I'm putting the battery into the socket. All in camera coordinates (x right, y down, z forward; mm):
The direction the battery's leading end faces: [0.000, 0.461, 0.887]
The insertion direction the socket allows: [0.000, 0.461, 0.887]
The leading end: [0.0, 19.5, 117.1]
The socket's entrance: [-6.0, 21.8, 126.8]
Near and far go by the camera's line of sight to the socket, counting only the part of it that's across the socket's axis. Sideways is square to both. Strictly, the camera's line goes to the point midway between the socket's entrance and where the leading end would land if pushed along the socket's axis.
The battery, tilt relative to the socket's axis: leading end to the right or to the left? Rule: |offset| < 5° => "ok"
ok
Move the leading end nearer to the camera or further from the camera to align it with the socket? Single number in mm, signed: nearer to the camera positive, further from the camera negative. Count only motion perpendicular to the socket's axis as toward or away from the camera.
-3
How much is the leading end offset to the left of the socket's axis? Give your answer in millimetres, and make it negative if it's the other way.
-6
